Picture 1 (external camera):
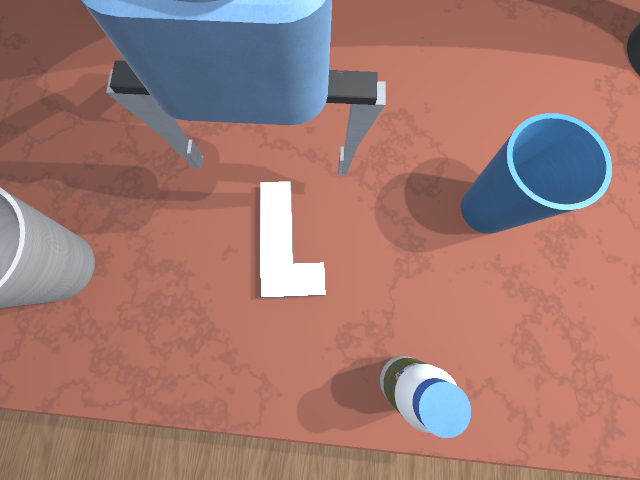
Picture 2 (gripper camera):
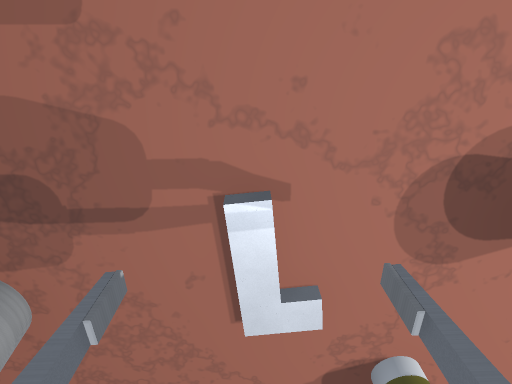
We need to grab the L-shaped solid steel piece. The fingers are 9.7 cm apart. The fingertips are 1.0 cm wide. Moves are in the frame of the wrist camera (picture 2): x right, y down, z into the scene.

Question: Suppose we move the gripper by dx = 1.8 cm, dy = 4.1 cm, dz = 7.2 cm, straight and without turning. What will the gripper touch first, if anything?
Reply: Nothing

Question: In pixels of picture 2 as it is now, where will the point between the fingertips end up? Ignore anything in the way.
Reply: (284, 307)

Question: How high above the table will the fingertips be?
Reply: 1.2 cm

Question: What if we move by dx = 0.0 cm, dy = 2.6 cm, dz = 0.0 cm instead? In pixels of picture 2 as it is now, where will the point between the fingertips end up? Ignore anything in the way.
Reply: (254, 345)

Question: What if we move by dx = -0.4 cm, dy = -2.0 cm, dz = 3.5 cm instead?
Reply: (246, 216)

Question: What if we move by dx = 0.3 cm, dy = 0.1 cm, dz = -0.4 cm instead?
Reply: (263, 281)

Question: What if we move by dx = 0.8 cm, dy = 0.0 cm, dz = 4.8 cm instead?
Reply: (268, 250)
